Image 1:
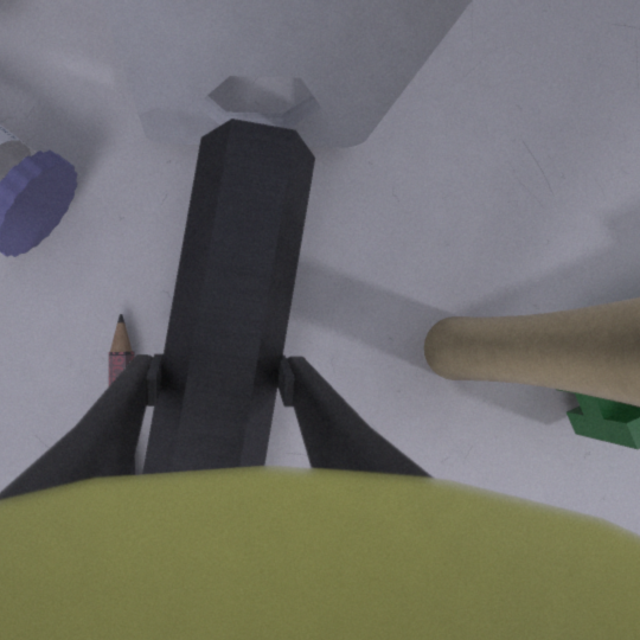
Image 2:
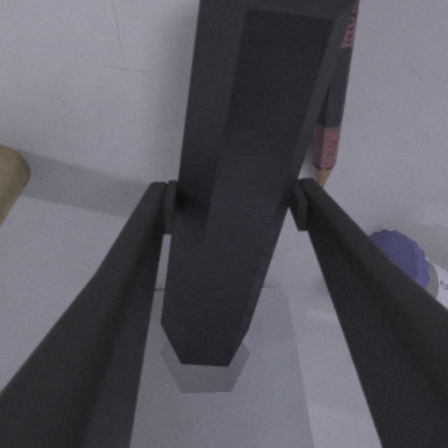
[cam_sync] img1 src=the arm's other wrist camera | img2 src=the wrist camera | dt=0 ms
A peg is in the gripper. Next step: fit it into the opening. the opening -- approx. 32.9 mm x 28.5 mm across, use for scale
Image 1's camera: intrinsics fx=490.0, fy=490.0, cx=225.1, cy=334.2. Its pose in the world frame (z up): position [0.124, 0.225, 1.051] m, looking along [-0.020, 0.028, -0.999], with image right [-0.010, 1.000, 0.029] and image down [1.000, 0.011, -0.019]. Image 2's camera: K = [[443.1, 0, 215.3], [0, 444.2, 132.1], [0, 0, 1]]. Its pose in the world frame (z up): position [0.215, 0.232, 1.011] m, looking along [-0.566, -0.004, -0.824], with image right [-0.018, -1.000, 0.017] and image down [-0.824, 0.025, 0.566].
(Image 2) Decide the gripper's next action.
Tilt the peg's back end 9.0° to the left, pivoting on its tip. Shift the peg 3 mm nearer to the camera. Then slide it straight in.
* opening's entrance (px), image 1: [259, 106]
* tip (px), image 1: [258, 147]
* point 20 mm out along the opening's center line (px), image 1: [258, 183]
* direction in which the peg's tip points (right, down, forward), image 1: [0.17, -0.99, 0.04]
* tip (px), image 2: [204, 326]
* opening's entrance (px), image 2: [206, 350]
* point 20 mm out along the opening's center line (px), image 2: [204, 317]
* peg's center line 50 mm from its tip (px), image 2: [227, 227]
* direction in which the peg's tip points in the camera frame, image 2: [-0.14, 0.81, 0.57]
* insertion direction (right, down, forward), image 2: [0.02, 0.82, 0.57]
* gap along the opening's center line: 9 mm
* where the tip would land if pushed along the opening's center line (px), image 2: [205, 341]
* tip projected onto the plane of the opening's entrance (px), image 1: [258, 112]
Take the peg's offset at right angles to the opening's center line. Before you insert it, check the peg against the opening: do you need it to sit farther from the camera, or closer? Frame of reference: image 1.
Closer
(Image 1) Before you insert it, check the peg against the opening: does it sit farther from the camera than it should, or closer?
Farther
